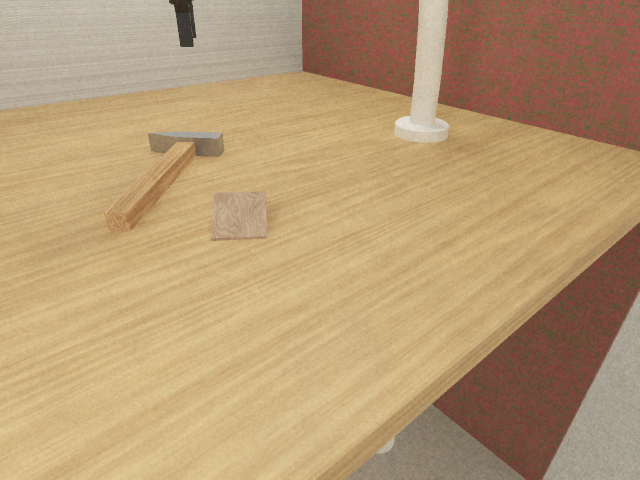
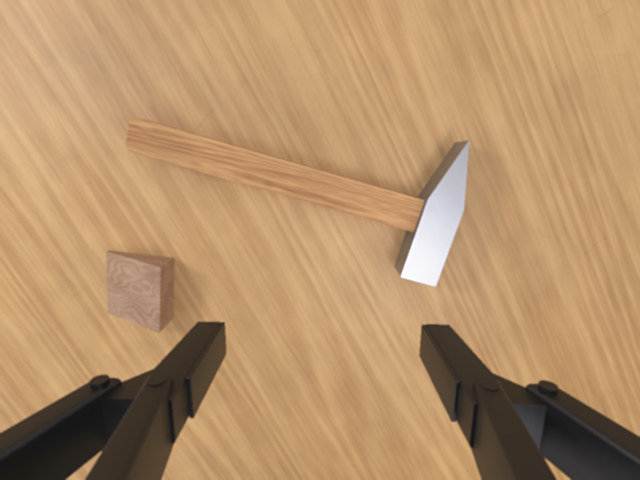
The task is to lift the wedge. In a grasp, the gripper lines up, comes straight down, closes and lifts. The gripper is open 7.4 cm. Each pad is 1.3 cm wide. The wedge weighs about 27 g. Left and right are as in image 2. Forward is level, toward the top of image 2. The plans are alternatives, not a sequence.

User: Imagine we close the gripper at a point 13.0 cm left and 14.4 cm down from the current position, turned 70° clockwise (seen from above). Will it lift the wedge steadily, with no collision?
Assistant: No

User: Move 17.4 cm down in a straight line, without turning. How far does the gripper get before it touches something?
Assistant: About 15.9 cm

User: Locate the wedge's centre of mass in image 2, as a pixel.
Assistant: (144, 289)

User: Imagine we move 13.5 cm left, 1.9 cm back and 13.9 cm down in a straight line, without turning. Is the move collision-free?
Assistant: Yes
